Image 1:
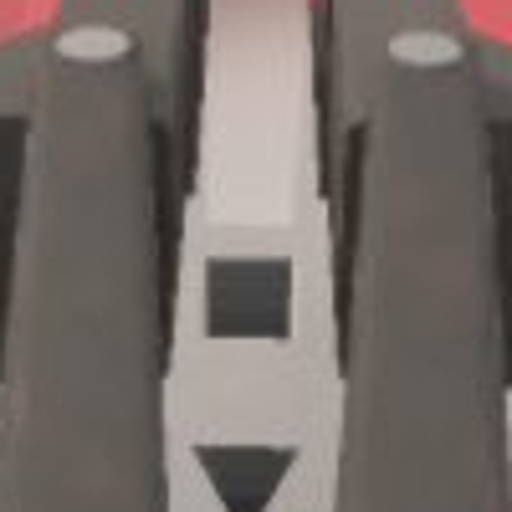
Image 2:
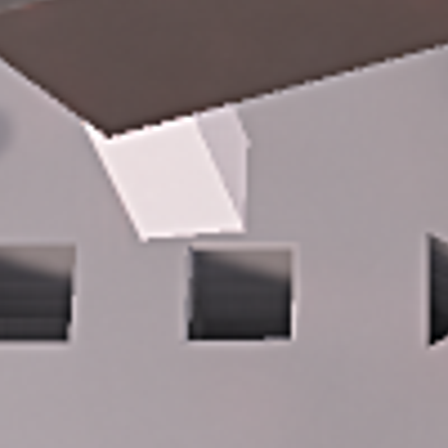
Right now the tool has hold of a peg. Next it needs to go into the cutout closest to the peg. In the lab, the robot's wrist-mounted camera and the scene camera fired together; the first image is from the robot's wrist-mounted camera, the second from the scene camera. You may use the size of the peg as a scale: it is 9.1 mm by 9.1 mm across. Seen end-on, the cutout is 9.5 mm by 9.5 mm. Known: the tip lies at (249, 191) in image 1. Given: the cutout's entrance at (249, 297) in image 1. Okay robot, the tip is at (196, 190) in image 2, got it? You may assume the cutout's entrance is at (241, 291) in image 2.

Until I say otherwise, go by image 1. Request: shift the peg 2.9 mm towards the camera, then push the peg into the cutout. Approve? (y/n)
No. Swing the peg's upper end 10 deg towards the camera, pivoting on its tip. Then make that move, and slide it straight in.
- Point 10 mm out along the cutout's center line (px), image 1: (249, 256)
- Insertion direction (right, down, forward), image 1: [-0.03, 0.65, 0.76]
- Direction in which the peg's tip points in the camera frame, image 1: [-0.04, 0.77, 0.64]
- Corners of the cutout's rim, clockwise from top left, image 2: (192, 246), (293, 245), (291, 336), (187, 337)
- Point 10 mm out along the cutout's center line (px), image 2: (234, 239)
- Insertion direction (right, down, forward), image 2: [-0.02, 0.59, 0.80]
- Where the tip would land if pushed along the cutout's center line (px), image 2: (210, 292)
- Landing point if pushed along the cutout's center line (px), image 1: (248, 274)
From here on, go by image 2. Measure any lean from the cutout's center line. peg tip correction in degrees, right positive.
-9
